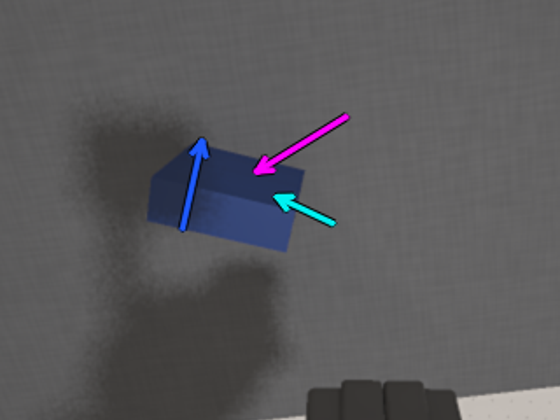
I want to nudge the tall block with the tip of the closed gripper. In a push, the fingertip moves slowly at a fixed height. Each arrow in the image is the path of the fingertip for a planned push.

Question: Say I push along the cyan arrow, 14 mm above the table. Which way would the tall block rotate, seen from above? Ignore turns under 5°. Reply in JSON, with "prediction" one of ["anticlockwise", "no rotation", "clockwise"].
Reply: {"prediction": "no rotation"}

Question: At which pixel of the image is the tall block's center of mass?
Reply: (235, 192)

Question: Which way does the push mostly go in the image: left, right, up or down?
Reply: left

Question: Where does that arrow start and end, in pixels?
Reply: From (332, 223) to (276, 196)
